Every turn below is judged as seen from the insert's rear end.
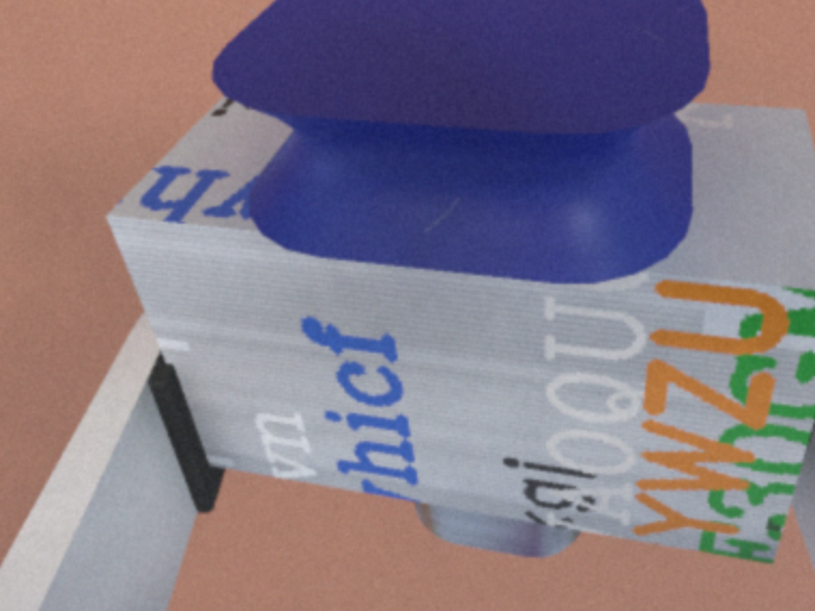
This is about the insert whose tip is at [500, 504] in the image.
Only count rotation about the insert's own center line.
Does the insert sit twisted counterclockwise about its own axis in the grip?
No
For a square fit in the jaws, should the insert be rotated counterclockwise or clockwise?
Counterclockwise
